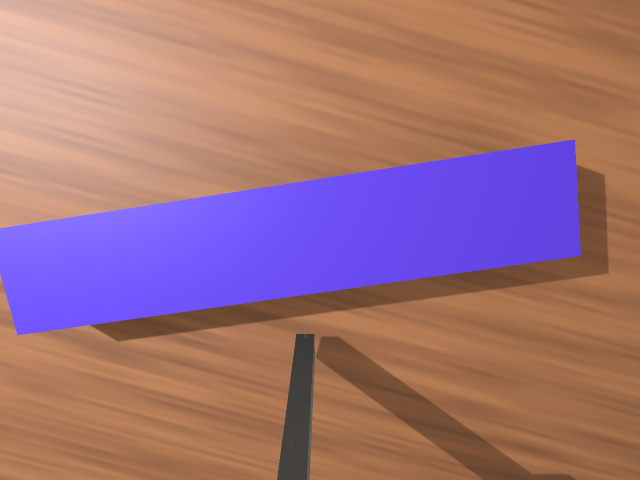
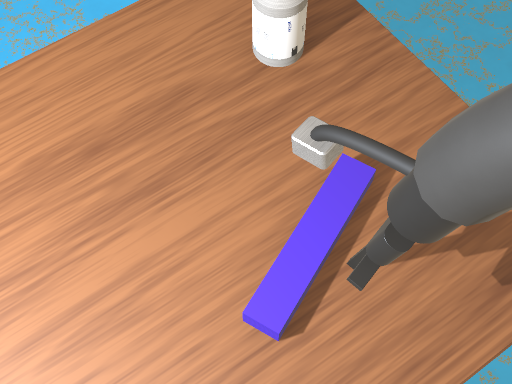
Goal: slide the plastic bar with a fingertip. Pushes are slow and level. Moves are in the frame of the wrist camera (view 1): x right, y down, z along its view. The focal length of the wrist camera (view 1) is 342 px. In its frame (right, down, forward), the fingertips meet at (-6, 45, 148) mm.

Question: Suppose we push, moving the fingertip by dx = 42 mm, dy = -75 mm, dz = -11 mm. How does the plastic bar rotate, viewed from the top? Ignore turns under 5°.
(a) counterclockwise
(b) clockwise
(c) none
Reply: a

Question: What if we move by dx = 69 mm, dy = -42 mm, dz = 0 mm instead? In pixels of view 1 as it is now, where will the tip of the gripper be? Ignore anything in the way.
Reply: (465, 247)

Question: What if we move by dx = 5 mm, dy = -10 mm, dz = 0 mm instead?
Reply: (317, 321)
